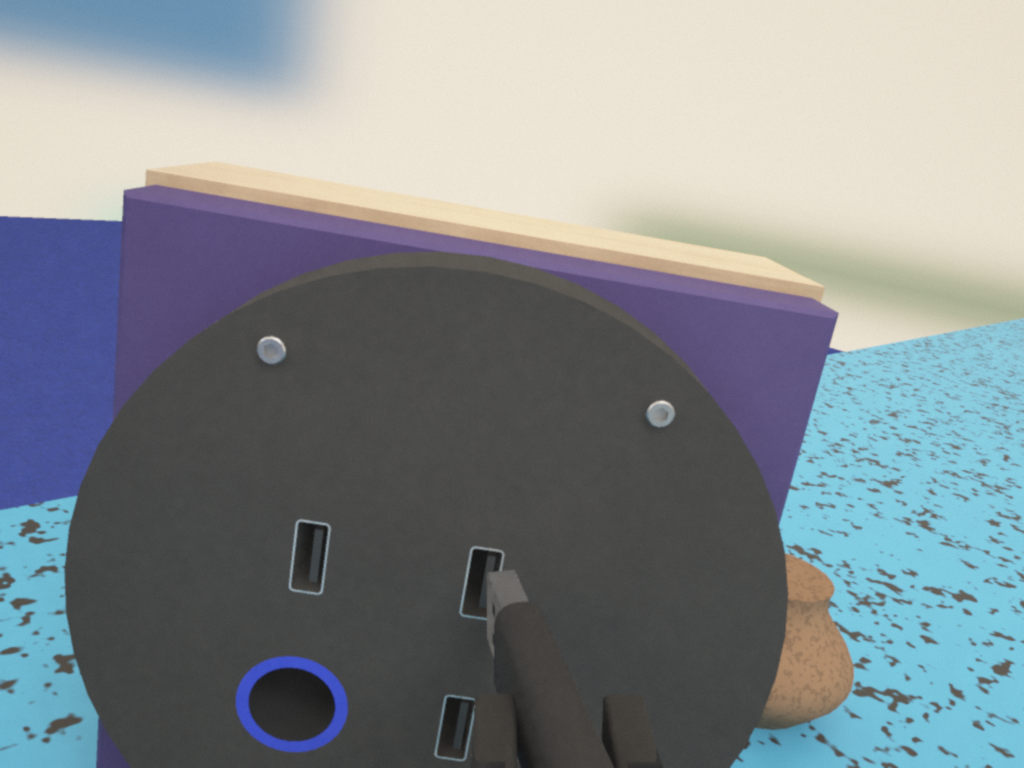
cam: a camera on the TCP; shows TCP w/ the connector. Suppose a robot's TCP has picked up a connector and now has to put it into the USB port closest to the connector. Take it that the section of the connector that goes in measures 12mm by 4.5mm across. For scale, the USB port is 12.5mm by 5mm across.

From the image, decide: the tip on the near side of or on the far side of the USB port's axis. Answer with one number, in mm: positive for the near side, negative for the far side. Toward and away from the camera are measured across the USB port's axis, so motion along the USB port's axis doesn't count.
0

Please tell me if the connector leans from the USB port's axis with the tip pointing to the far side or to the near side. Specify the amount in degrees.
near side, 1 degree

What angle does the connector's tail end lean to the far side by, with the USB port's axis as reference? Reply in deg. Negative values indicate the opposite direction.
1

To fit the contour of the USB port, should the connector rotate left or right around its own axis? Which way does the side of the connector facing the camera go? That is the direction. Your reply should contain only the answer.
right

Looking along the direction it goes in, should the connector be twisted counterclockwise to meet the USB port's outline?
No.

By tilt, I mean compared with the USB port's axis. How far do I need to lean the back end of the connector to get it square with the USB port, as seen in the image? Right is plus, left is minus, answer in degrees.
-12°

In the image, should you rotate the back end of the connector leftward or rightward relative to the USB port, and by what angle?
Leftward, 12°

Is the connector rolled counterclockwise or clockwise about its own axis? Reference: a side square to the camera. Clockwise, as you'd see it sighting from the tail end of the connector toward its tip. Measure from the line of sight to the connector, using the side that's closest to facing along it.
clockwise
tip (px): [500, 603]
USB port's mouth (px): [481, 583]
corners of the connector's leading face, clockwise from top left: [486, 571], [514, 568], [513, 634], [486, 637]
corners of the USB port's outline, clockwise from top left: [472, 547], [502, 552], [490, 618], [461, 614]
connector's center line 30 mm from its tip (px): [549, 729]
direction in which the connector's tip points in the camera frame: [-0.22, -0.30, 0.93]
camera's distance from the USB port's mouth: 14.9 cm
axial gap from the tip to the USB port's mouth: 6 mm
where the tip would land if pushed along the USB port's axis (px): [500, 584]
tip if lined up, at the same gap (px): [480, 603]
